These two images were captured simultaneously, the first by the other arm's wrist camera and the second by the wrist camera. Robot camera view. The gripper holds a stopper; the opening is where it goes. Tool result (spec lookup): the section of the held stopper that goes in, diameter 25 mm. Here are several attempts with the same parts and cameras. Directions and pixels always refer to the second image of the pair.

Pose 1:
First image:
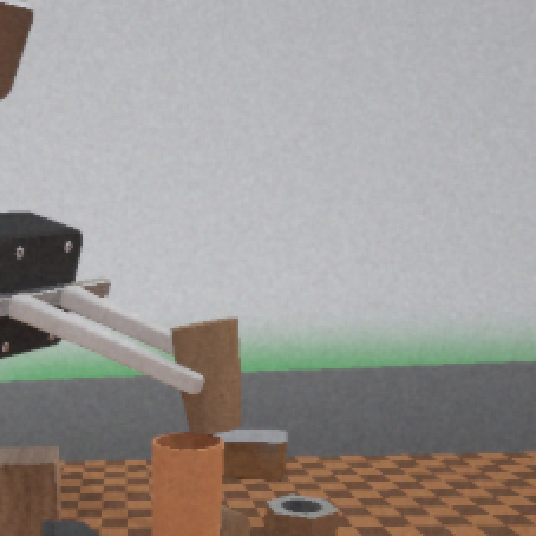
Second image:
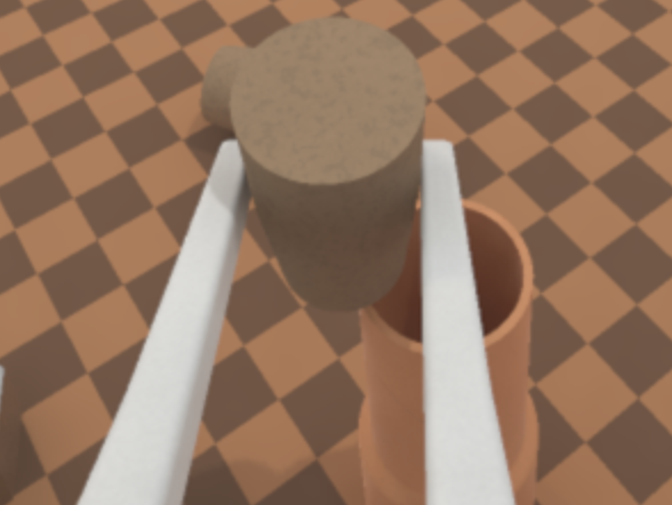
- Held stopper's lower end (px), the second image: (342, 249)

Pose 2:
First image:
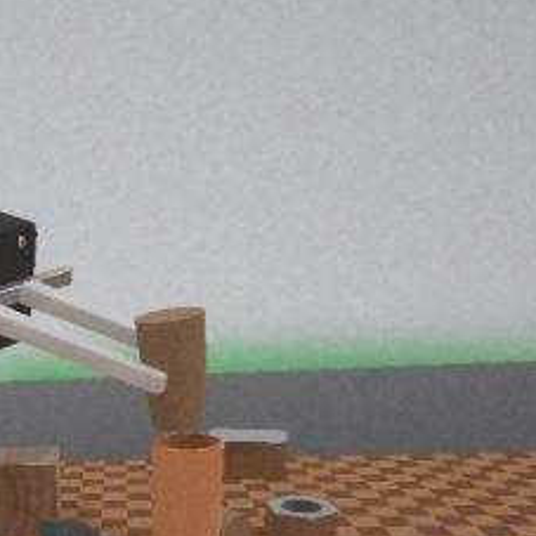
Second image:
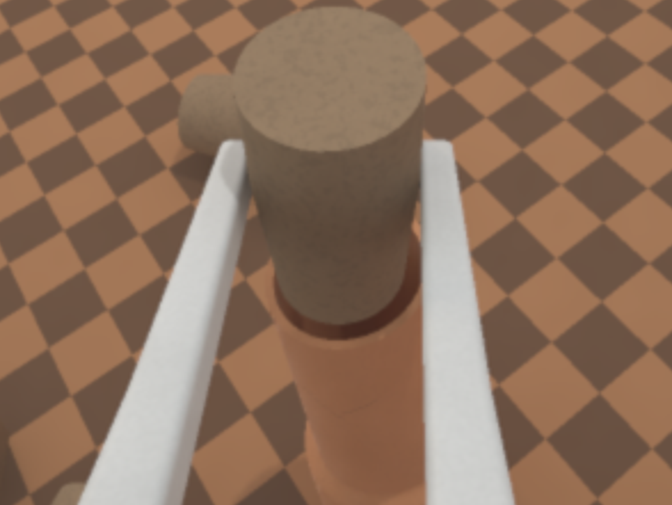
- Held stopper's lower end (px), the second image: (341, 264)

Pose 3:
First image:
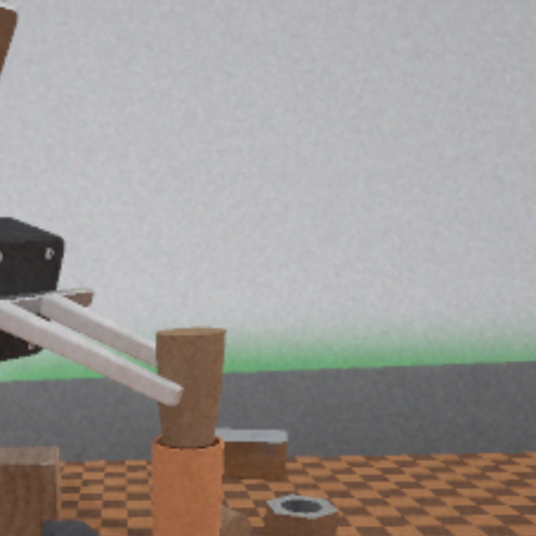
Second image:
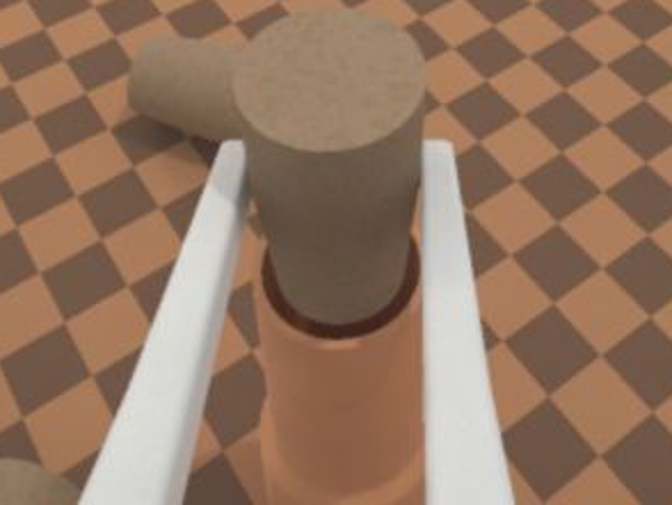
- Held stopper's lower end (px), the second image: (341, 264)
